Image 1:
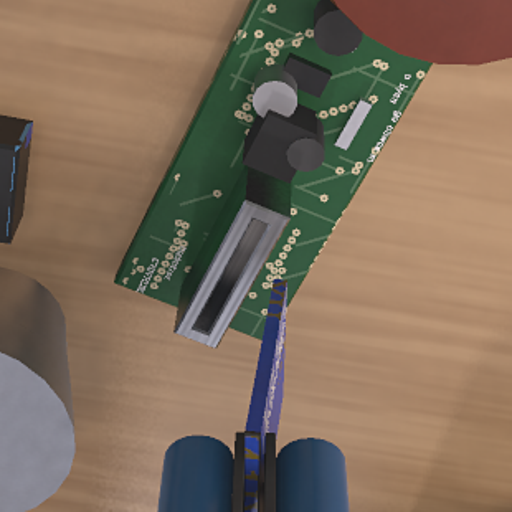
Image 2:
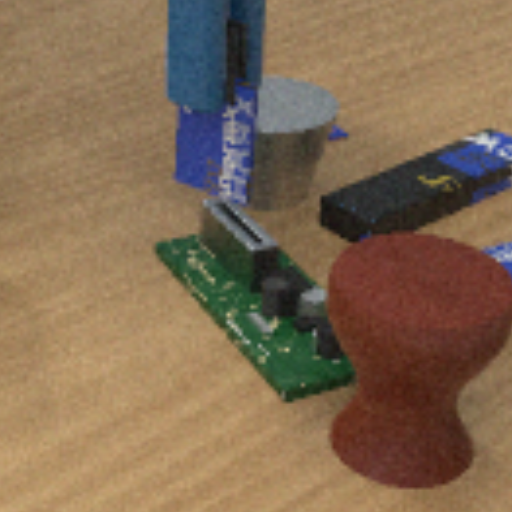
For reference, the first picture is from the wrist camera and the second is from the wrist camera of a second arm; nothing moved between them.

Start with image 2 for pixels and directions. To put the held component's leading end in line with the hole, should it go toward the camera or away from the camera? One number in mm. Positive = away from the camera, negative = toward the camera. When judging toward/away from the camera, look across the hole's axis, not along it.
4.7

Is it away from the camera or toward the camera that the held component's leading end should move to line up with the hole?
Away

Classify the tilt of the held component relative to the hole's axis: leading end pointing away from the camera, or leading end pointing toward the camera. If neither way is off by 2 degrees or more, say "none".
Toward

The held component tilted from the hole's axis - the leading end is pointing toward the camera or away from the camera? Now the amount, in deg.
Toward, 6 degrees

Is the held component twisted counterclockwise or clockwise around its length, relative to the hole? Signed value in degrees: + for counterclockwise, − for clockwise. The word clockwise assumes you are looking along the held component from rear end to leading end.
24

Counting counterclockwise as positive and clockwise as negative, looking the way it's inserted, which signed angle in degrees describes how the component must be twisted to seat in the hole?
-24°

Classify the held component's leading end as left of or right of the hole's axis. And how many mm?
Left, 7.7 mm

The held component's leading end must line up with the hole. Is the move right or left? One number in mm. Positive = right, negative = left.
7.7
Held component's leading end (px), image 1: (278, 338)
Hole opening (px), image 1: (230, 278)
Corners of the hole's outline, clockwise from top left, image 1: (253, 220), (268, 226), (208, 333), (193, 328)
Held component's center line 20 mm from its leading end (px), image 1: (262, 432)
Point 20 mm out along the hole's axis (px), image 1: (222, 358)
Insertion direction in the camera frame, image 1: [0.04, -0.45, 0.89]
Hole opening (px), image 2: (239, 221)
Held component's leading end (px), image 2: (211, 192)
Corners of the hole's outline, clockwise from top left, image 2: (214, 202), (223, 200), (266, 241), (257, 243)
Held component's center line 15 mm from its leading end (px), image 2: (214, 138)
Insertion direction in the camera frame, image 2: [0.01, 0.87, 0.49]
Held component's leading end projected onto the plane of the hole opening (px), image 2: (210, 228)
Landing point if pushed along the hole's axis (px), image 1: (279, 296)
